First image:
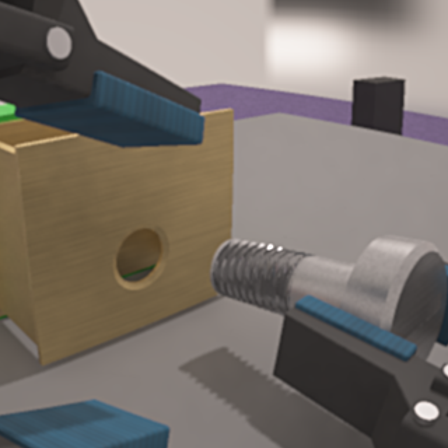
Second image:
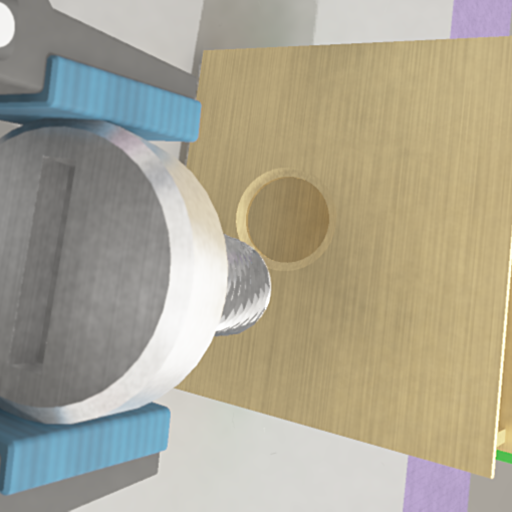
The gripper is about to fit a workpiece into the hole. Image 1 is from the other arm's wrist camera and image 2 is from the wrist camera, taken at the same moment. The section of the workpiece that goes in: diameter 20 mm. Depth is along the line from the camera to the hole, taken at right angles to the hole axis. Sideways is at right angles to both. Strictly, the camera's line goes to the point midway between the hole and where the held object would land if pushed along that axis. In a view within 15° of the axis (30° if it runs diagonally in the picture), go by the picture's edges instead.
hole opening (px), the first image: [142, 257]
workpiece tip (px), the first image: [229, 267]
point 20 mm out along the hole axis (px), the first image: [179, 277]
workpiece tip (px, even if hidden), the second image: [224, 285]
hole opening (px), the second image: [284, 218]
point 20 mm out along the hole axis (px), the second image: [247, 205]
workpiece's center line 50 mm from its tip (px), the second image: [113, 270]
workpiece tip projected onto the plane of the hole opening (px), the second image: [274, 292]
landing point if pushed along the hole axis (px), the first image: [180, 244]
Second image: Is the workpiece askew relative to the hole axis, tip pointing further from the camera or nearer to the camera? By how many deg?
further, 8 degrees
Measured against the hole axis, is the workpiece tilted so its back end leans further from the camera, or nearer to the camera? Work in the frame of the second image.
nearer
